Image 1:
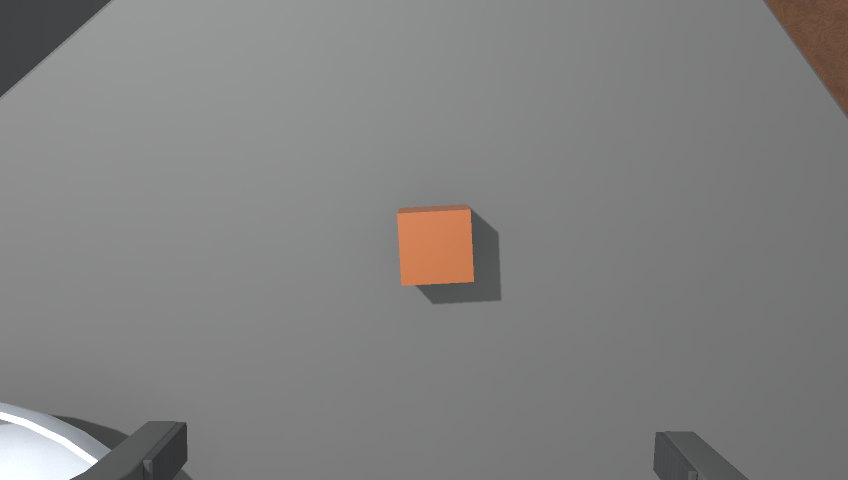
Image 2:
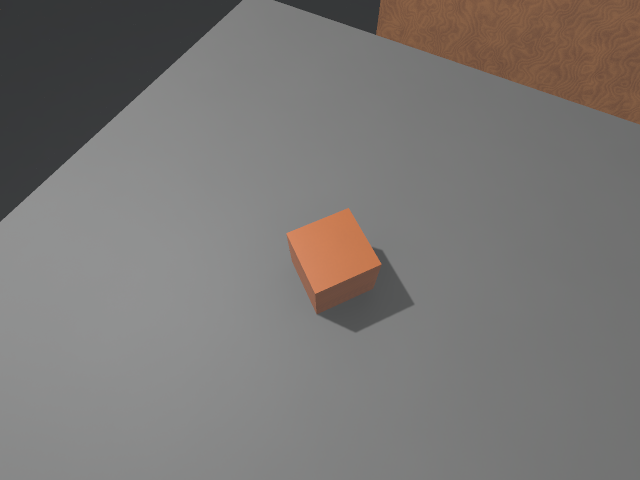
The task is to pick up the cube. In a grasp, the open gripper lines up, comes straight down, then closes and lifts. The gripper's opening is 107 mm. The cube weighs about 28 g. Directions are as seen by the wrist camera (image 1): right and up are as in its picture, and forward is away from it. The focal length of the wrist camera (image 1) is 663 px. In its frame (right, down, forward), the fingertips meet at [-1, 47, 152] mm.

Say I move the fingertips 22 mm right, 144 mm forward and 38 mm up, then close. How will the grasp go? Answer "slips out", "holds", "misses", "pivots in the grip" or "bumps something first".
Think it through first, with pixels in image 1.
Open fingertips: [352, 257] and [591, 262]
Their height above the table: 19 mm
Way in: clear.
The fingers overlap it by 12 mm from their tips.
Width at the pads: 32 mm
Once gripped, the pads press on it about 5° from head-on.
Weight: about 28 g
Center of mass: [435, 243], 7 mm horizontally from the middle of where it's gripped
The pads can hold that.
Answer: holds

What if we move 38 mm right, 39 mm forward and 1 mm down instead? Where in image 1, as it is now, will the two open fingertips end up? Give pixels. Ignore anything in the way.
[368, 402] and [739, 410]
